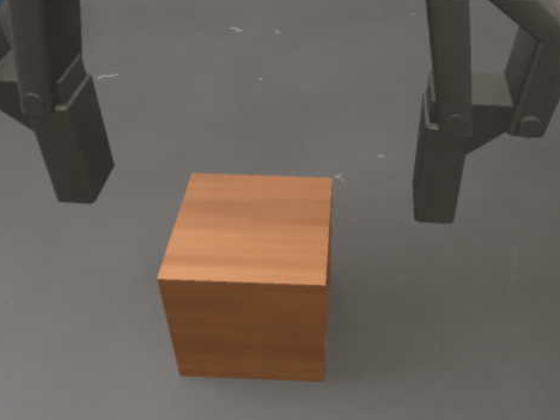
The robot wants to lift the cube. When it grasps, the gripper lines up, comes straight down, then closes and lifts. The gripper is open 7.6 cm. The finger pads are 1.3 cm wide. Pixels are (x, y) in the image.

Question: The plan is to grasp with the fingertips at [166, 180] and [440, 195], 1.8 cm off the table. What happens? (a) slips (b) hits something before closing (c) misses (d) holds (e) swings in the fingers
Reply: c
